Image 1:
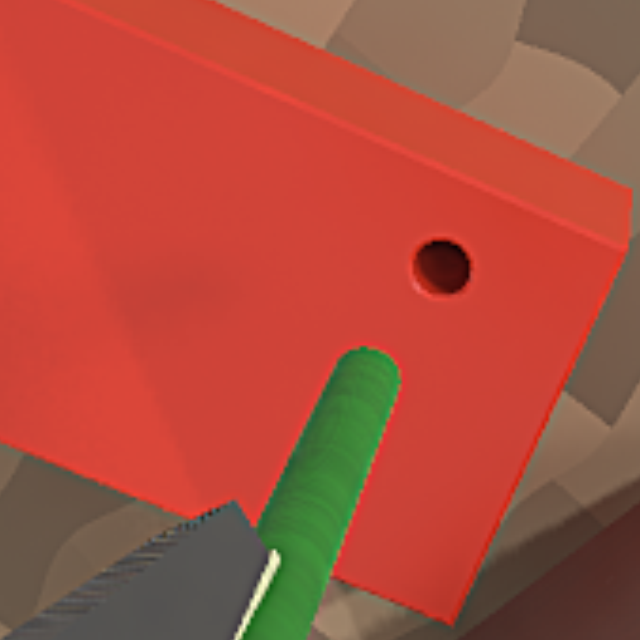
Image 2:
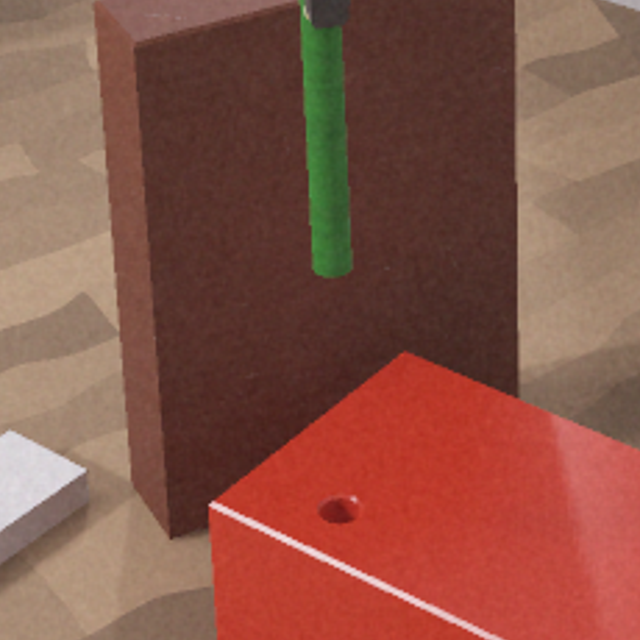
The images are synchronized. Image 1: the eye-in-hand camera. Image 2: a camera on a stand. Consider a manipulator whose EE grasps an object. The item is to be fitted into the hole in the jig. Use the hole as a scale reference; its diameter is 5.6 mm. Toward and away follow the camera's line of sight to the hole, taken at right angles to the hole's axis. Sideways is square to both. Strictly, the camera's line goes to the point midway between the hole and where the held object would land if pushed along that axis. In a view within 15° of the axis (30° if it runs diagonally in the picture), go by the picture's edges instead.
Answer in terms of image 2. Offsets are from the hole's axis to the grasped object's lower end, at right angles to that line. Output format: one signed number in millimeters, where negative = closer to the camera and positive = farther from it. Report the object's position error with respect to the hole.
-1.6
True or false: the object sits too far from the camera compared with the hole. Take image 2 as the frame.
False
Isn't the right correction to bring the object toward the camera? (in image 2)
No
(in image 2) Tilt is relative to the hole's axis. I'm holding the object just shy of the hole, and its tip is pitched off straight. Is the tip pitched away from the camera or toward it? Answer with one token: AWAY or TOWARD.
TOWARD
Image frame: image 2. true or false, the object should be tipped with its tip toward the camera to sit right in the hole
false
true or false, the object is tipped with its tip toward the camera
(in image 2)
true
